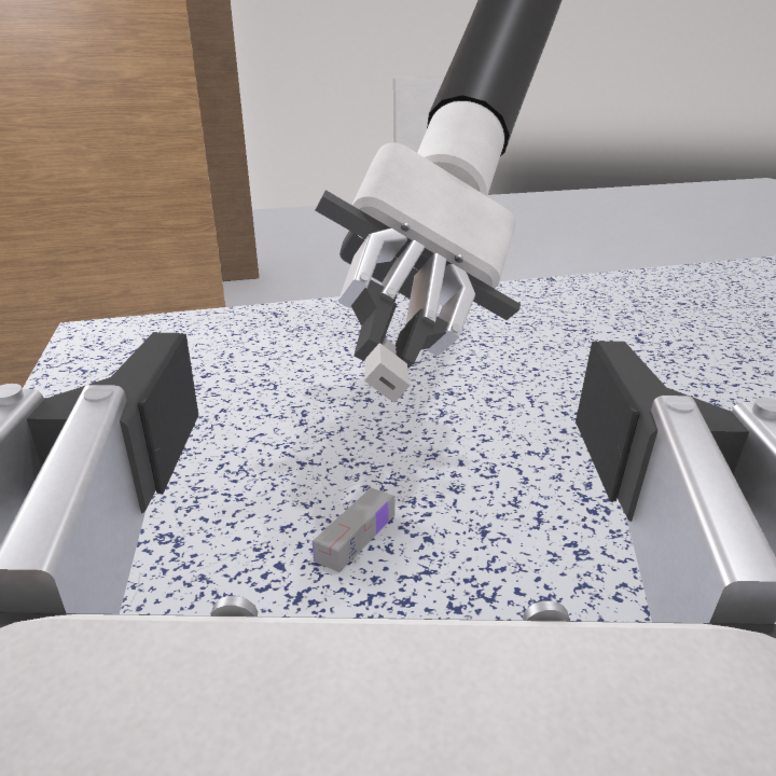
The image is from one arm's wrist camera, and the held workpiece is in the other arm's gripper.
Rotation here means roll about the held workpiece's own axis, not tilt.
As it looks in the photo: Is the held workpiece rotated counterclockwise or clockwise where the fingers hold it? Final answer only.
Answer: Clockwise
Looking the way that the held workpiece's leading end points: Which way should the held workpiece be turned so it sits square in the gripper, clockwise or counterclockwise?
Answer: Clockwise
